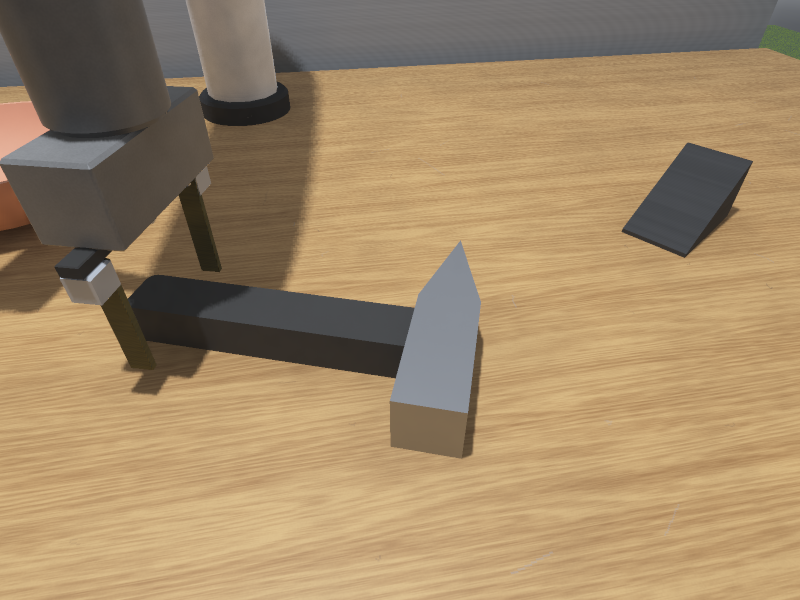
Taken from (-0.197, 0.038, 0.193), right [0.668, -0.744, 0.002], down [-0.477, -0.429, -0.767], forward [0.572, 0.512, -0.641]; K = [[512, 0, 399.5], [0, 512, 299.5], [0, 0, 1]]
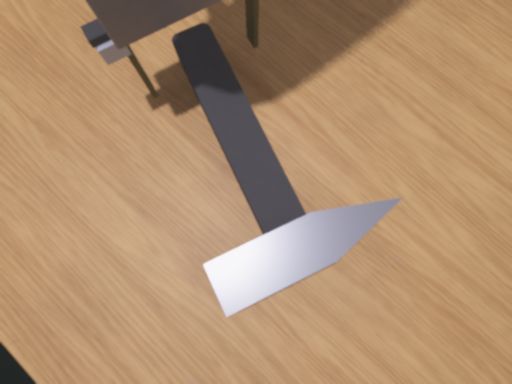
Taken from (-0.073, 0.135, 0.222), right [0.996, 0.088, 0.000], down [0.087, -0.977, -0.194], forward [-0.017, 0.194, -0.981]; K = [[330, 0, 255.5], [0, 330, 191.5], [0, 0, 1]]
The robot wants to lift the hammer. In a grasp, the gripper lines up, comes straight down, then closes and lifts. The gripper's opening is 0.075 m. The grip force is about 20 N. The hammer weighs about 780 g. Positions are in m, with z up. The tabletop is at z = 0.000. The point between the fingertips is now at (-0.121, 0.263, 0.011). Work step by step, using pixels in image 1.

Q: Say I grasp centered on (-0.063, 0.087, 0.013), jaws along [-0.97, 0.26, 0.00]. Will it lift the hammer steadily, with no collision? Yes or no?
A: Open fingertips: (453, 470) and (584, 389)
Their height above the table: 0.013 m
Way in: clear.
Between the pads: nothing. They close 0.003 m to the side of it.
Answer: No
